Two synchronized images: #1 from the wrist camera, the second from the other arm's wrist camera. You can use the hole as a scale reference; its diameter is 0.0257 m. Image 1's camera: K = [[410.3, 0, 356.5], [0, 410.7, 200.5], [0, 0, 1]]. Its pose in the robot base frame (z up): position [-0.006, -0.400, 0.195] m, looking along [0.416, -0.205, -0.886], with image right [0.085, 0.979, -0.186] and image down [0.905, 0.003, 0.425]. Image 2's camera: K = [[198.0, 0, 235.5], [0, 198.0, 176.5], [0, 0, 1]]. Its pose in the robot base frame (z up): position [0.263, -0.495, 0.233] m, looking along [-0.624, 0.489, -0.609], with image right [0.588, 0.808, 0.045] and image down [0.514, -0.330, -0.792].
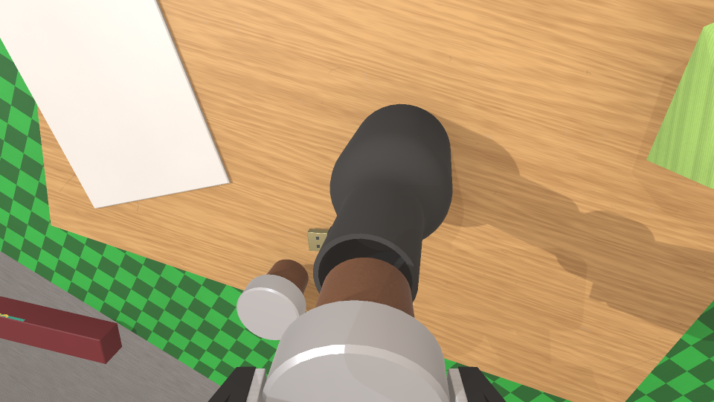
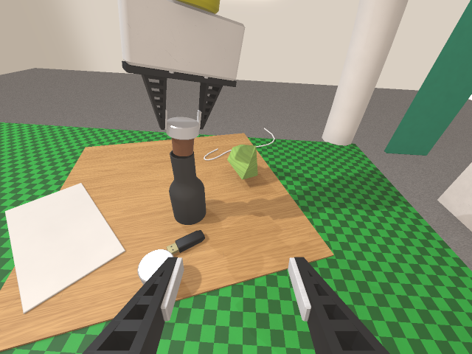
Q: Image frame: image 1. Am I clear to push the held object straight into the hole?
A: Not yet. Swing the held object's tail end 6 degrees left, pivoting on its leading end. Move the held object 1.5 mm left and 2.3 mm closer to the camera. Then guide it straight in.
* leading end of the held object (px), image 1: (366, 295)
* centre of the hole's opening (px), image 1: (364, 280)
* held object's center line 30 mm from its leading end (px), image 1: (357, 391)
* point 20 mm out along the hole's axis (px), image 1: (349, 333)
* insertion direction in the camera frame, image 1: [0.19, -0.42, 0.89]
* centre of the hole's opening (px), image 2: (181, 152)
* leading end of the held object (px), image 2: (183, 151)
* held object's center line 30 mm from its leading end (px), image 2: (182, 127)
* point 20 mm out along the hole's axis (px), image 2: (179, 137)
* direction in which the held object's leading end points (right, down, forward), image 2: [-0.14, 0.82, 0.56]
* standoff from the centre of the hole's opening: 2.9 mm
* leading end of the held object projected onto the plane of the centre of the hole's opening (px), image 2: (183, 153)
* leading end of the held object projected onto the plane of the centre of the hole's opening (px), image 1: (368, 288)
